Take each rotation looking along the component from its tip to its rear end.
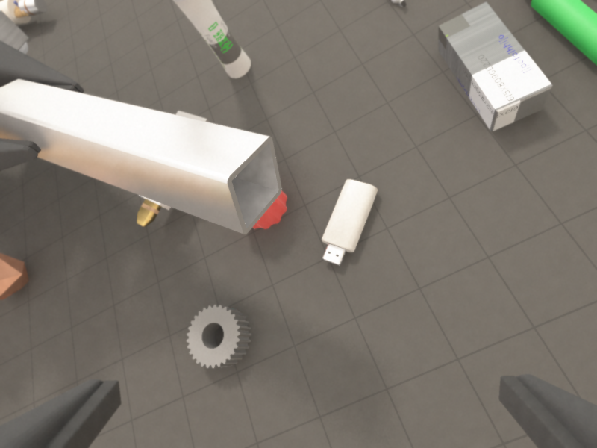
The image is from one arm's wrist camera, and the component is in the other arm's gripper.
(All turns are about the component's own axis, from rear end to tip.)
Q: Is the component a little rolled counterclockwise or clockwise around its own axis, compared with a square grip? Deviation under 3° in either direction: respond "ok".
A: Clockwise
